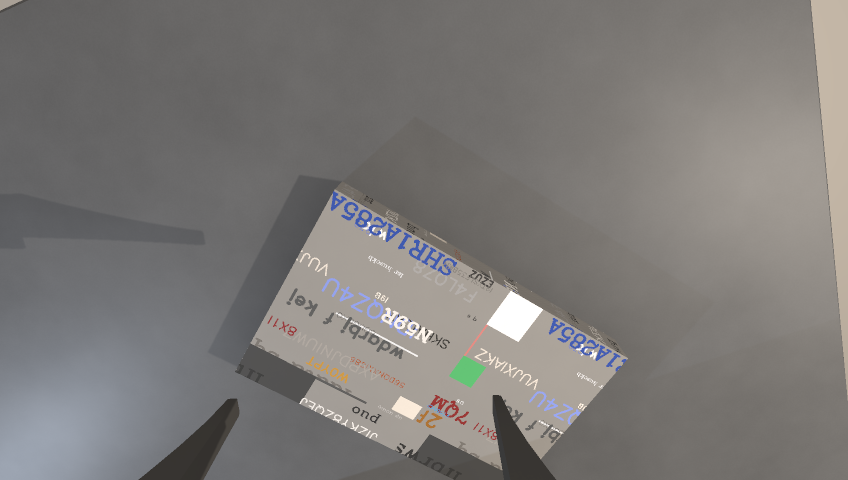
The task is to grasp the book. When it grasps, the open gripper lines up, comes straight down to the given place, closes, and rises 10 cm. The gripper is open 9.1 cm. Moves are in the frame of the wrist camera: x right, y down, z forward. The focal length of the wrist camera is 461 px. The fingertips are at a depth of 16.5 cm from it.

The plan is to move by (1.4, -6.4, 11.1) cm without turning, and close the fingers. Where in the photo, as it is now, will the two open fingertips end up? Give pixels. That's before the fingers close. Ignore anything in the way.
(335, 232) and (487, 229)

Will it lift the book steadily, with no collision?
No
